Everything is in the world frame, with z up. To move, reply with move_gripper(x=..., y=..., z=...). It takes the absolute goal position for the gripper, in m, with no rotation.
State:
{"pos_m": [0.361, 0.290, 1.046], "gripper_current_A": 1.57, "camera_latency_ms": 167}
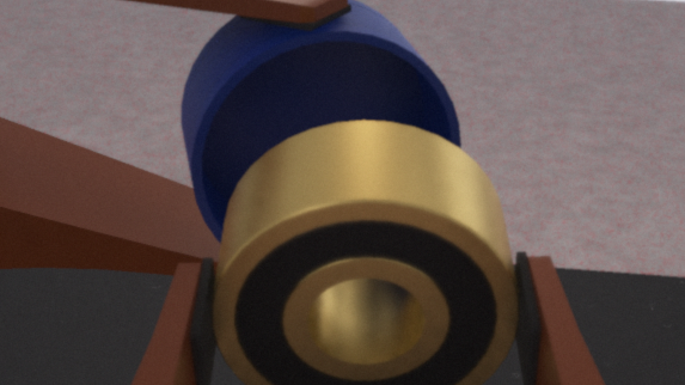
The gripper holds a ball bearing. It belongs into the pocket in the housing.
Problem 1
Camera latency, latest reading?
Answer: 167 ms
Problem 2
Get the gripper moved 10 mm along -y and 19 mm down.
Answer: move_gripper(x=0.361, y=0.280, z=1.027)
